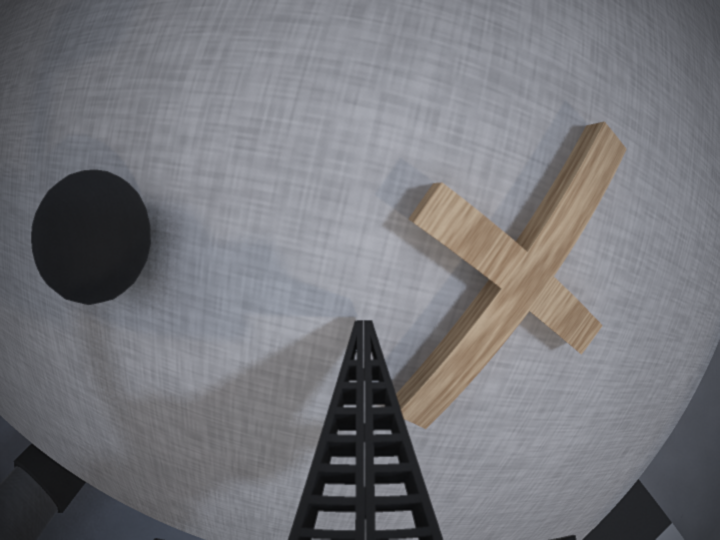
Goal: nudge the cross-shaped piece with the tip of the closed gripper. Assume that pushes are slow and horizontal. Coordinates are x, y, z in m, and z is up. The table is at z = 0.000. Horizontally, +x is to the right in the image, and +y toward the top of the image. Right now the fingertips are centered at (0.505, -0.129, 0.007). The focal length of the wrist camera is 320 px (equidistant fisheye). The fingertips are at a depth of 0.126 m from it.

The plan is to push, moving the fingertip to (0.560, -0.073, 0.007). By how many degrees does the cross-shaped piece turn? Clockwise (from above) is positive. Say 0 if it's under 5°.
28

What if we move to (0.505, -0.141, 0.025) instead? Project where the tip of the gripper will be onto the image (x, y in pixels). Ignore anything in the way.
(363, 376)
